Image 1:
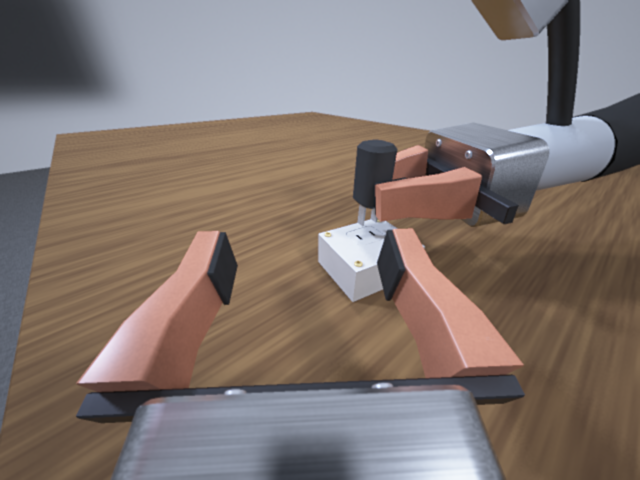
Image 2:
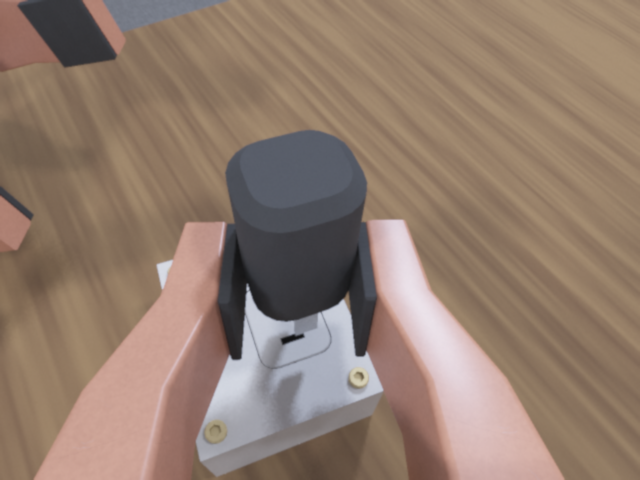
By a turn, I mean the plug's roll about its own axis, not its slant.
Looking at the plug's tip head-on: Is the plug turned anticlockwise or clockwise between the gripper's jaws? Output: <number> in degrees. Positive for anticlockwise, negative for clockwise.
-19

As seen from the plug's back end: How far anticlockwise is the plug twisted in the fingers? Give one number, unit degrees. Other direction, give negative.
19
